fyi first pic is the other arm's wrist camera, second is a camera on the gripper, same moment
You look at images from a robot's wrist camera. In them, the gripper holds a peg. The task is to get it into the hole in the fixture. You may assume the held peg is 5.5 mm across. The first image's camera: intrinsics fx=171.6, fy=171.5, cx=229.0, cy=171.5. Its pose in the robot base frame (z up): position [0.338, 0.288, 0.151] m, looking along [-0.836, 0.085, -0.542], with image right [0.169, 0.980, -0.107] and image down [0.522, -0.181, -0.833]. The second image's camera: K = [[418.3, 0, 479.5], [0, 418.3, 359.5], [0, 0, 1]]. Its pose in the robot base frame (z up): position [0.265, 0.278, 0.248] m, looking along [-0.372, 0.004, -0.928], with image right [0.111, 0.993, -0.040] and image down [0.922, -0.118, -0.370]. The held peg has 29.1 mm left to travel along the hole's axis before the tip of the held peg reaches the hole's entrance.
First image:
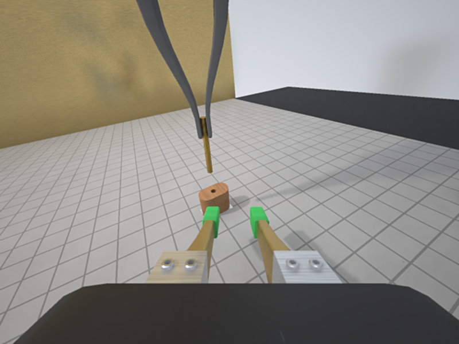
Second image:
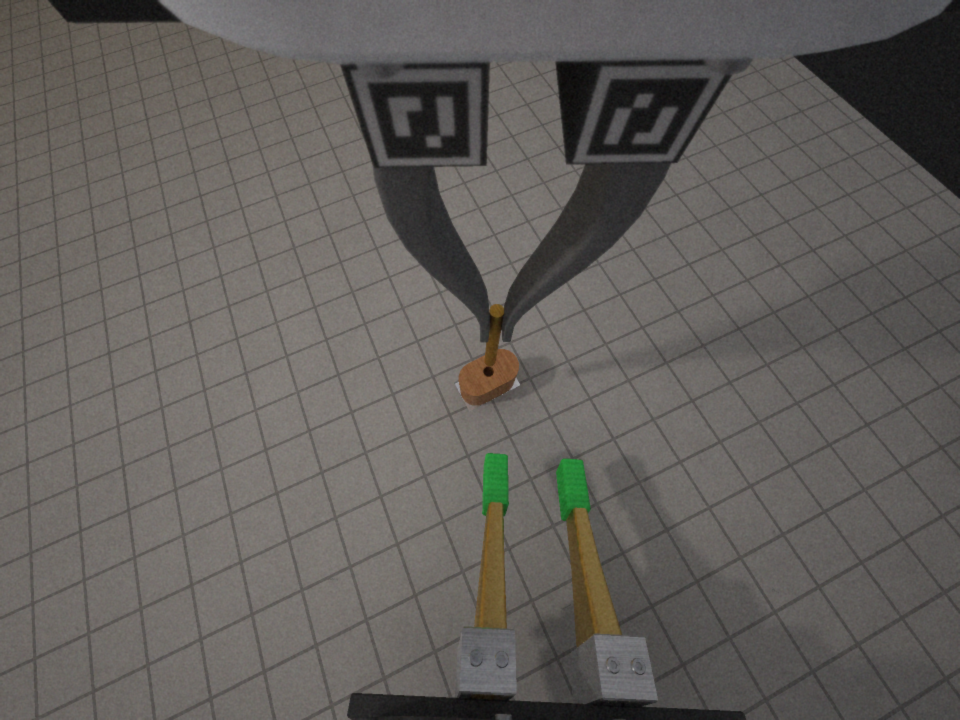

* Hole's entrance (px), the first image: (213, 190)
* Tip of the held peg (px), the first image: (210, 171)
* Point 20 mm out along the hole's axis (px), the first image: (211, 177)
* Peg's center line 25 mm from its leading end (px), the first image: (207, 149)
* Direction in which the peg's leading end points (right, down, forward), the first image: [0.04, 0.82, 0.57]
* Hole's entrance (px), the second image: (488, 371)
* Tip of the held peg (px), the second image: (490, 361)
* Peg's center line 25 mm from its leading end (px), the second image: (492, 341)
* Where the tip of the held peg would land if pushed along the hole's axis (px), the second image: (488, 375)
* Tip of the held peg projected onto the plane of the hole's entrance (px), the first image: (213, 192)

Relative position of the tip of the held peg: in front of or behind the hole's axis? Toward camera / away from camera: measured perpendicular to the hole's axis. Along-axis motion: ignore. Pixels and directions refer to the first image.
In front

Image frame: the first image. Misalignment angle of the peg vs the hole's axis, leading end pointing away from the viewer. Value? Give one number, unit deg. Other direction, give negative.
-3.0

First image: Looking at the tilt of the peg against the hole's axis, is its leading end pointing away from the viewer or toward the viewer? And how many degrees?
3.0° toward

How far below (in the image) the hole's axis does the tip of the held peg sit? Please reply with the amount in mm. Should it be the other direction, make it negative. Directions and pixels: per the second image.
+2.6
